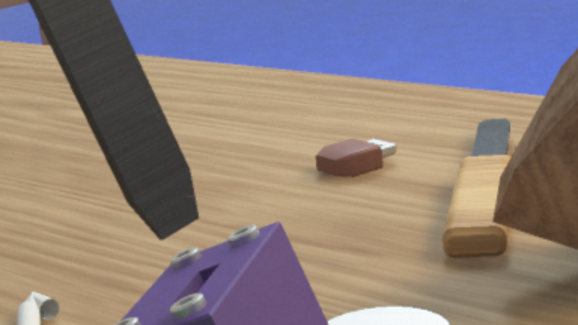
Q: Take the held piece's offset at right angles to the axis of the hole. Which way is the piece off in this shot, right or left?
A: It's off to the right.

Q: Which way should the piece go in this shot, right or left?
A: It should go left.
